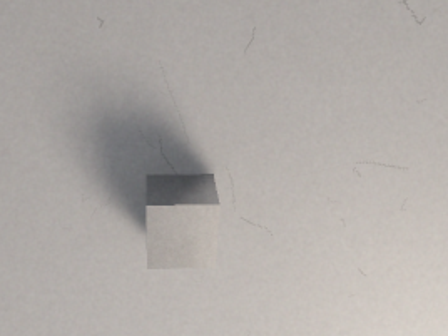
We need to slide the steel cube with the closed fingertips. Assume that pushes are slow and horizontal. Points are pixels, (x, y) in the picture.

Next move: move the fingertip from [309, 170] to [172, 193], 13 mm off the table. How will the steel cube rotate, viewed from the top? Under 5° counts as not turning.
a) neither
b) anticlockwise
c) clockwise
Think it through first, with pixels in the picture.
In the picture, it goes mostly left.
The center of mass is at [180, 221].
The push's line passes above the center of mass.
Pushing left, above the center of mass, turns it counterclockwise.
Answer: b
